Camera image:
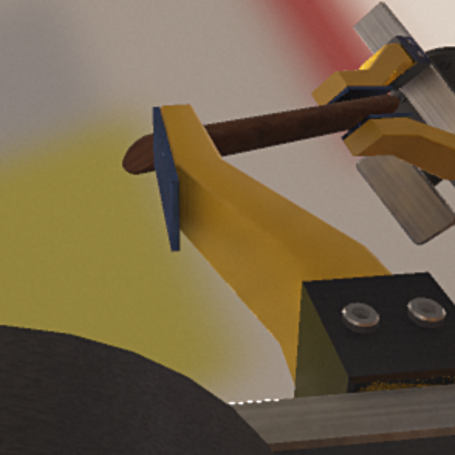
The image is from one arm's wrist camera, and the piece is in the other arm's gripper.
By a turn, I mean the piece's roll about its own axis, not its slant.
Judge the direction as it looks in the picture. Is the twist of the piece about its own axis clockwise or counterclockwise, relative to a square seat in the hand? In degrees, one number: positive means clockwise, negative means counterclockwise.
15
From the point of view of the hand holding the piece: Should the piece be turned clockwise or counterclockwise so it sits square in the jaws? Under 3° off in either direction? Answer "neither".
clockwise
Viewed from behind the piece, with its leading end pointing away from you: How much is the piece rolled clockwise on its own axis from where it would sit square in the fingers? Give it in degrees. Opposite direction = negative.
-15
